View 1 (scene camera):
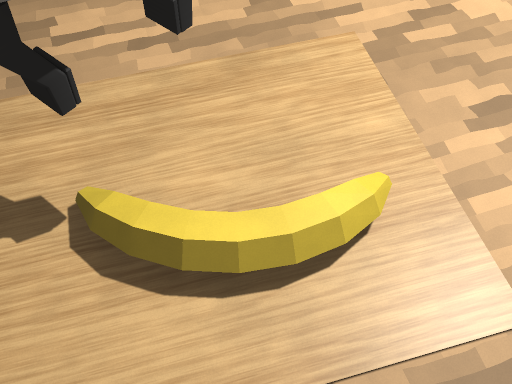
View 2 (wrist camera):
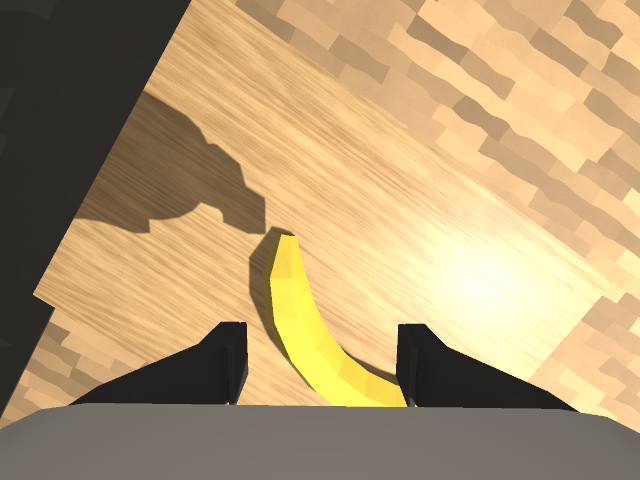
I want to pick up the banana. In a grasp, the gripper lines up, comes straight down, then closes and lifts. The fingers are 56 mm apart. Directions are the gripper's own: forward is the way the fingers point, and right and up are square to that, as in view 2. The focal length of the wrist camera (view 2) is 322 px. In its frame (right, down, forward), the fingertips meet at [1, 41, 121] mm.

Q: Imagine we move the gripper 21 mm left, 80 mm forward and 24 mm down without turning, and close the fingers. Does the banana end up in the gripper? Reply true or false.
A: false

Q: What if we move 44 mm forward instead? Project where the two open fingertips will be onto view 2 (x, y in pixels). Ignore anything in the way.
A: [267, 304] and [377, 305]

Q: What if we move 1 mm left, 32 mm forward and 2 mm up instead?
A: [260, 309] and [378, 311]

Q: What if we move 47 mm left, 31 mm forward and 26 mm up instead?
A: [158, 259] and [280, 260]
